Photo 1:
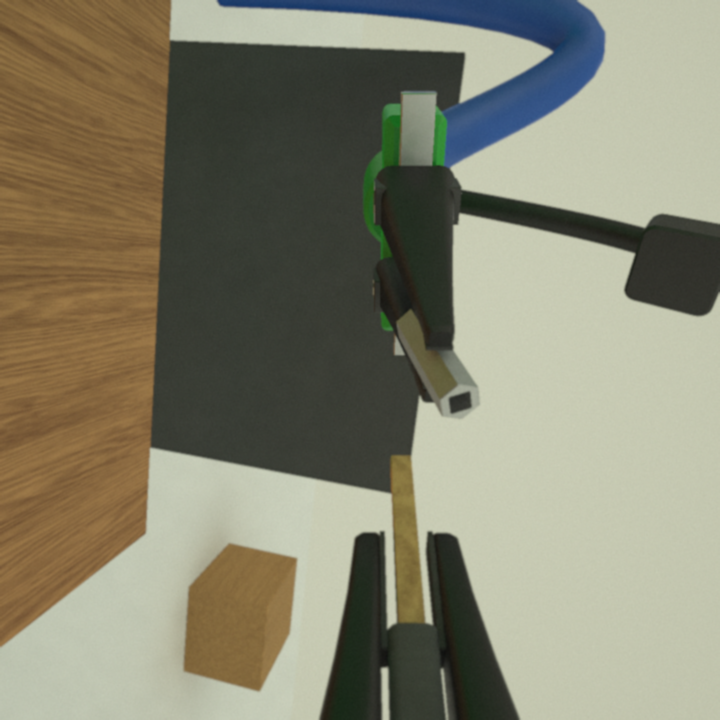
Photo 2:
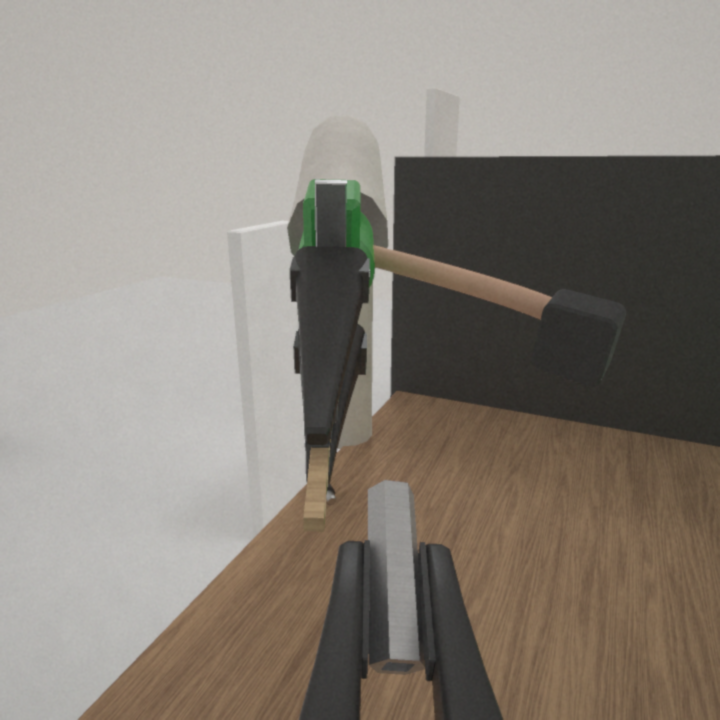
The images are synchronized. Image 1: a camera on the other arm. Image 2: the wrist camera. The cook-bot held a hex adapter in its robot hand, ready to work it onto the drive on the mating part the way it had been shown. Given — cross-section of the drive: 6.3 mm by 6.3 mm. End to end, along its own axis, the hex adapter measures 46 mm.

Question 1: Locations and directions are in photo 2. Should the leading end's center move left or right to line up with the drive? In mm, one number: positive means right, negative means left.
-22.8

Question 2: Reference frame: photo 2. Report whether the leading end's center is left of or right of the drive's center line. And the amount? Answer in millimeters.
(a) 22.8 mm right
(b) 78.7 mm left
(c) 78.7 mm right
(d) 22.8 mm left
a

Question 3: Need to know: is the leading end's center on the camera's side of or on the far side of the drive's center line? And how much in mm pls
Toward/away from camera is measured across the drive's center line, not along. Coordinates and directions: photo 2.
camera's side, 16.5 mm

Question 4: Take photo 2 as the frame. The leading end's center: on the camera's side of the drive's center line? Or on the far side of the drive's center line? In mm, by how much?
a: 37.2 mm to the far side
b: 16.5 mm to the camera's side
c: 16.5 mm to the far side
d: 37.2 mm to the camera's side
b

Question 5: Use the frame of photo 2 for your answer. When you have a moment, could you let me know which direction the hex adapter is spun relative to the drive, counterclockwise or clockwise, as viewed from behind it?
Clockwise

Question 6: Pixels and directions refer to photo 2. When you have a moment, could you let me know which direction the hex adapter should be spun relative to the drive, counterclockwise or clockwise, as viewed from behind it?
Counterclockwise

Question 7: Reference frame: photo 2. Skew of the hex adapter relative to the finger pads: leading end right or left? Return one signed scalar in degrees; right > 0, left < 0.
-1

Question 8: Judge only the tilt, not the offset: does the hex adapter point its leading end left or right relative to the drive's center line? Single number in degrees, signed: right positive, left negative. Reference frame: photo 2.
0

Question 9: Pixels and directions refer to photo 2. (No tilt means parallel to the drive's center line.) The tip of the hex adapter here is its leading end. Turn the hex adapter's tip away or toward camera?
away

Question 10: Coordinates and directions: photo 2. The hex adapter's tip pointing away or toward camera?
toward
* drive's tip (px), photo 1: (400, 463)
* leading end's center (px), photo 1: (460, 402)
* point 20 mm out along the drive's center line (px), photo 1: (398, 421)
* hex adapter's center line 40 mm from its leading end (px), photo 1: (418, 333)
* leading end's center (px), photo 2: (390, 491)
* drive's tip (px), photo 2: (313, 524)
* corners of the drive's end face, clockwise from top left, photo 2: (303, 517), (324, 517), (324, 531), (303, 531)
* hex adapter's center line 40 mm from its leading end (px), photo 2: (396, 640)
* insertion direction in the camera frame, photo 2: [0.00, -0.54, 0.84]
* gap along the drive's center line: 1.6 mm
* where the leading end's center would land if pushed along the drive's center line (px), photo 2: (390, 487)
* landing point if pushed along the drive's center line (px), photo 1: (461, 406)
